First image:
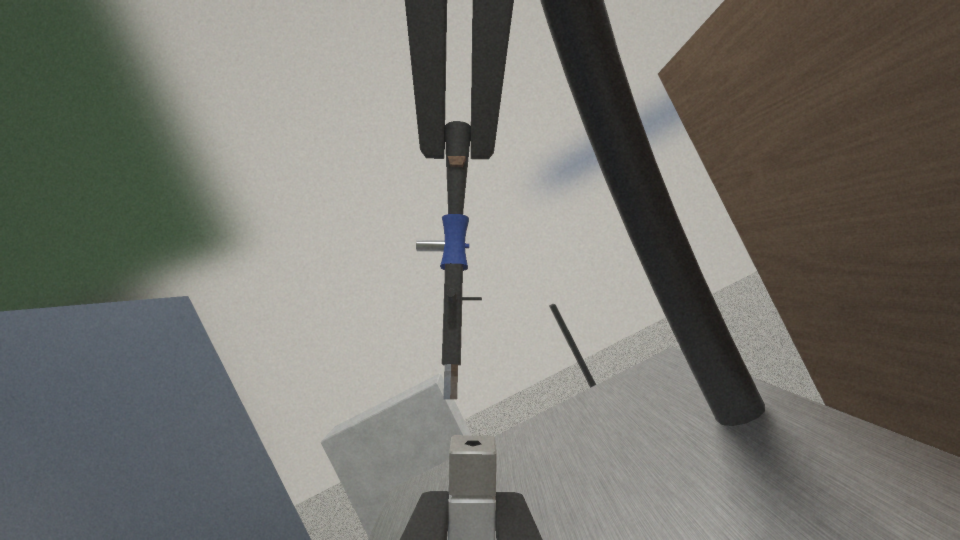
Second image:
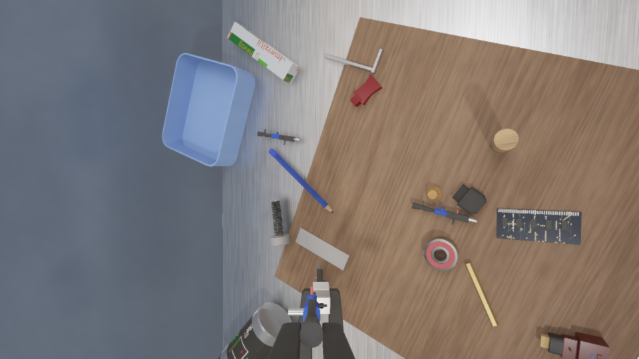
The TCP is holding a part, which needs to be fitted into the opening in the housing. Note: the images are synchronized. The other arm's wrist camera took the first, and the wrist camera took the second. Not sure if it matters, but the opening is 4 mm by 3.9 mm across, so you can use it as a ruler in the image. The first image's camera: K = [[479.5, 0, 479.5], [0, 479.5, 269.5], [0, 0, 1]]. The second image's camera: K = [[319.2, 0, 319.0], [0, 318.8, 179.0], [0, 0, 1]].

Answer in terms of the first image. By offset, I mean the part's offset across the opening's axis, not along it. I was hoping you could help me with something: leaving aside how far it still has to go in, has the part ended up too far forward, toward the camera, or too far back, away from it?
back
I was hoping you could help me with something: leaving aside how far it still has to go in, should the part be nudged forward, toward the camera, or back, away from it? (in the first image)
forward
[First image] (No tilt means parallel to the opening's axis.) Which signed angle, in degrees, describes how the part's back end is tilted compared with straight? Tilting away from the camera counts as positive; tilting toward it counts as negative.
+16°
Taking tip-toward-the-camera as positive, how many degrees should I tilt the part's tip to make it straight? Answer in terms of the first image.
-16 degrees
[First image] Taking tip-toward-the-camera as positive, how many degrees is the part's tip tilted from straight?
16 degrees
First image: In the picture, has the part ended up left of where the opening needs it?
Yes
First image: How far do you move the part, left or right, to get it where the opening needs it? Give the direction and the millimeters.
6 mm right
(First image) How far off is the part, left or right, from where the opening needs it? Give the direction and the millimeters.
6 mm left
